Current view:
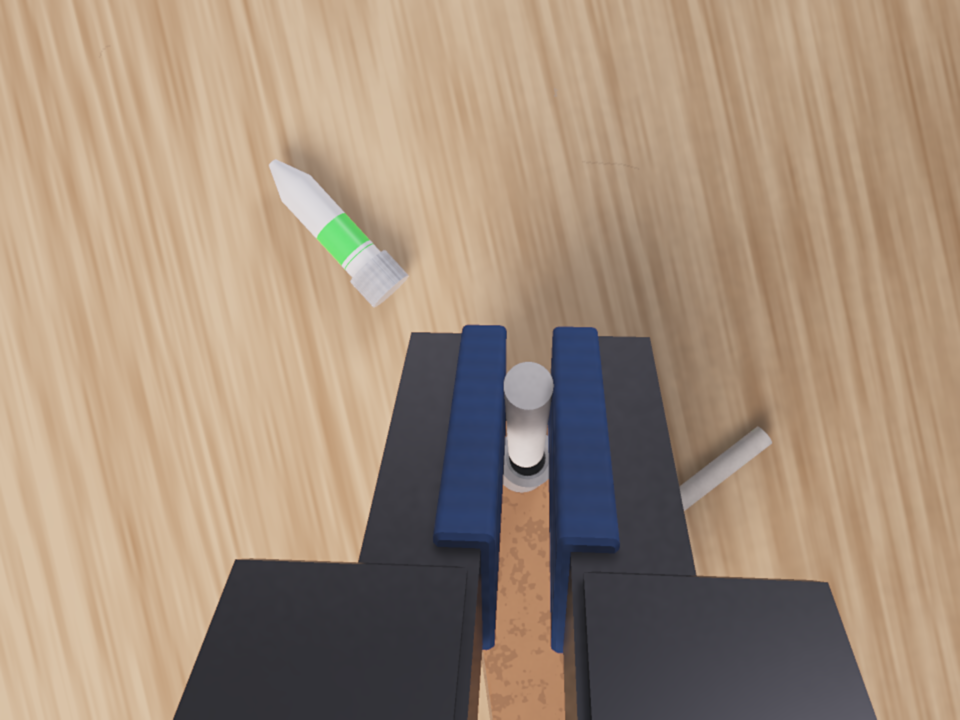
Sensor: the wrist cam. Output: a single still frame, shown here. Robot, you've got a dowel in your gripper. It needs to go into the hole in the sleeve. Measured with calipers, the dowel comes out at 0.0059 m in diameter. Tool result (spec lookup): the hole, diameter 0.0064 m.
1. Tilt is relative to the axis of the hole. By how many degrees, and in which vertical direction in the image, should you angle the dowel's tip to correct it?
5.7° up
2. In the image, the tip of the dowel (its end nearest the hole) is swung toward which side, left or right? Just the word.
right
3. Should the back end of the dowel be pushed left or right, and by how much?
Right, 2.4°
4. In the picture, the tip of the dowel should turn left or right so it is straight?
left
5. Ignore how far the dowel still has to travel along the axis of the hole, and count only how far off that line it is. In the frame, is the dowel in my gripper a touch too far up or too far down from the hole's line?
up
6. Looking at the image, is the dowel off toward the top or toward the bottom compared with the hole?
It's off toward the top of the image.
